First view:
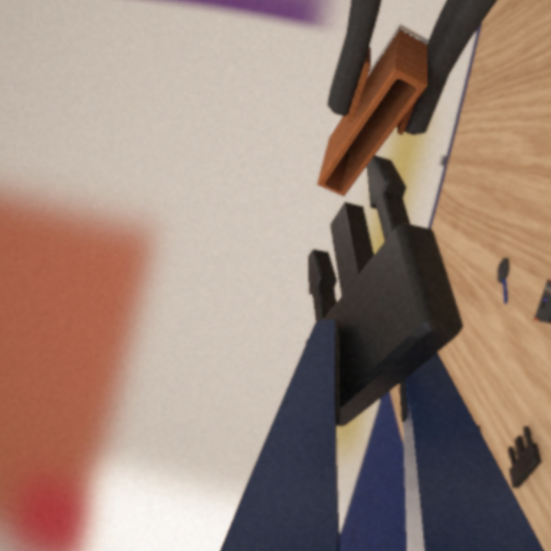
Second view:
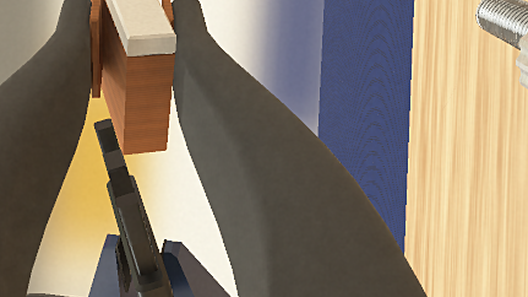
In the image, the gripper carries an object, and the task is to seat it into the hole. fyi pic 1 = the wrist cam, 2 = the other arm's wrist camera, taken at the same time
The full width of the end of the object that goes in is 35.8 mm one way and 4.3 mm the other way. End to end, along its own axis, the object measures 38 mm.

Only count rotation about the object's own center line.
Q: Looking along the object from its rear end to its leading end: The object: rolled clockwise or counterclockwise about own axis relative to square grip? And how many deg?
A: clockwise, 26°
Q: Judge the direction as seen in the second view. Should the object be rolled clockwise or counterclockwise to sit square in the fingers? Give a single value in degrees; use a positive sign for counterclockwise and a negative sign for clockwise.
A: -26
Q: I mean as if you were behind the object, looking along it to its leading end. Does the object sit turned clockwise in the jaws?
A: yes
